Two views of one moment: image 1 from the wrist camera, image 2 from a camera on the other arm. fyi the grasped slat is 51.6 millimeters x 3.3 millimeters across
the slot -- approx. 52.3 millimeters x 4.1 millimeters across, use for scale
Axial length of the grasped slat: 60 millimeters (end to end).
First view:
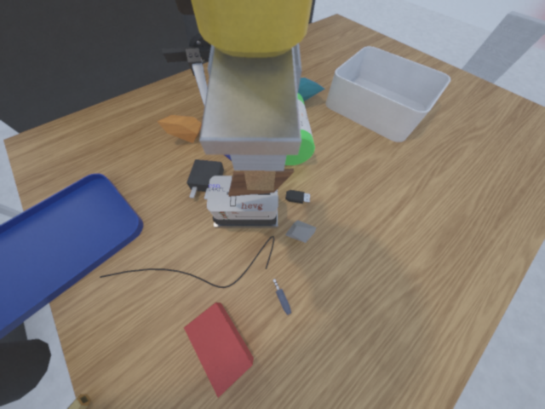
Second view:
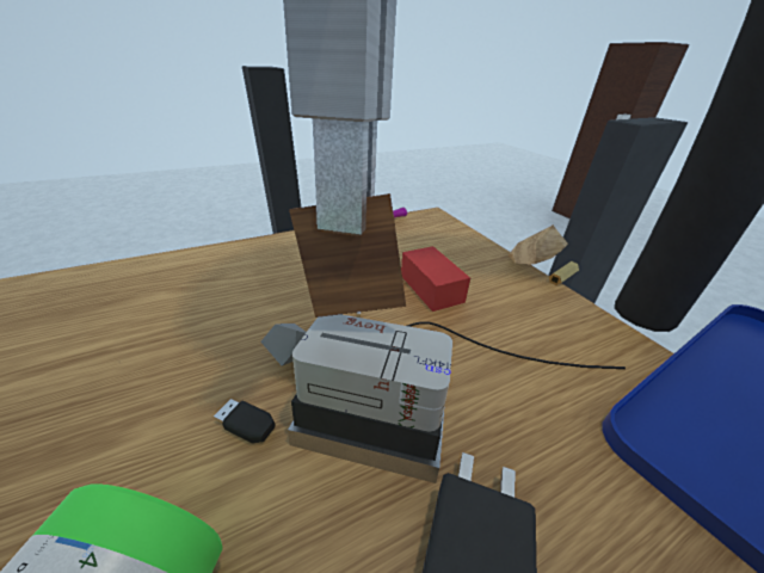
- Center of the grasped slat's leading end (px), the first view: x=251, y=193
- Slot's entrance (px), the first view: x=248, y=193
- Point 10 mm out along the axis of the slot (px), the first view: x=248, y=189
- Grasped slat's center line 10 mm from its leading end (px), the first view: x=253, y=190
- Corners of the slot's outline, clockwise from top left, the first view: x=226, y=191, x=270, y=191, x=270, y=194, x=226, y=194
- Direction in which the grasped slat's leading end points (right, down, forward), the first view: [-0.26, 0.24, 0.94]
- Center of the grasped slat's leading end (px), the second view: x=360, y=311
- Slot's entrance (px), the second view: x=364, y=343
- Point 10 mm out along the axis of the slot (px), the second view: x=365, y=328
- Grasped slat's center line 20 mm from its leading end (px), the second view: x=354, y=277
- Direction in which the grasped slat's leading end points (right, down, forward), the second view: [0.15, 0.93, 0.32]
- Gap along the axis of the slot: 15.8 mm
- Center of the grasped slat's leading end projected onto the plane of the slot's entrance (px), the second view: x=360, y=333
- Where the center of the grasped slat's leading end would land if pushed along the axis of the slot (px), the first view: x=252, y=199
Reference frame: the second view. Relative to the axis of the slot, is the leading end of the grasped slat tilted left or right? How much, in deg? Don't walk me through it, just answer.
11° right
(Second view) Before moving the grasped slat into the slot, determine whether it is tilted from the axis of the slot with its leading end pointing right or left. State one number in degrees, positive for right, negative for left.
+11
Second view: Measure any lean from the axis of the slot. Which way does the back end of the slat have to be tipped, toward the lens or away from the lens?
Toward the lens
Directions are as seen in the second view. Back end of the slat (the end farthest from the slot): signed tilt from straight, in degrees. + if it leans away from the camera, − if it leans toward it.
11°
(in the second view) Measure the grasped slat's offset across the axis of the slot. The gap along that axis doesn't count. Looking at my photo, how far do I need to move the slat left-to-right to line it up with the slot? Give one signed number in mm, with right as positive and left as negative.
+2.8 mm
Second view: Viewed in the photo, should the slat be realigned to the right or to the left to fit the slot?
Right
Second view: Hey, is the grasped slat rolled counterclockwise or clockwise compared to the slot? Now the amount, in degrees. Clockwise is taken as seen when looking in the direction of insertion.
10° counterclockwise
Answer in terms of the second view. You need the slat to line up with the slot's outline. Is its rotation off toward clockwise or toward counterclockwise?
It's off toward counterclockwise.
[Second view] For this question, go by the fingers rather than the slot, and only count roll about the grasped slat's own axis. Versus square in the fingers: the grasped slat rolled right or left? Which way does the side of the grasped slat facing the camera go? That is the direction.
Right
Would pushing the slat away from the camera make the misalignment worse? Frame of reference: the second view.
Yes
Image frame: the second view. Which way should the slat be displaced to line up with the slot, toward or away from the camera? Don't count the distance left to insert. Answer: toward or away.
toward
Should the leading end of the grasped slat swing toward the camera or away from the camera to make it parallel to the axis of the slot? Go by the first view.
Toward
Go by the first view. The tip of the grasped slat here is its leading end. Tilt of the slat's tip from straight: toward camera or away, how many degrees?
Away, 9°
